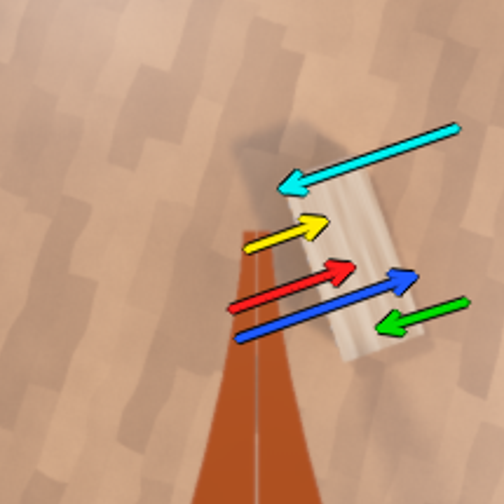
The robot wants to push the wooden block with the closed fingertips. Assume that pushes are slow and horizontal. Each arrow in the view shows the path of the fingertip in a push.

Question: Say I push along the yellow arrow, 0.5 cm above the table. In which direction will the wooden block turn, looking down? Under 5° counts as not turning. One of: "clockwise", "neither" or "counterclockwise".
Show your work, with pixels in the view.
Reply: The push goes from [247, 249] to [323, 221].
In the view, it goes mostly right.
The center of mass is at [348, 251].
The push's line passes above the center of mass.
Pushing right, above the center of mass, turns it clockwise.
Answer: clockwise
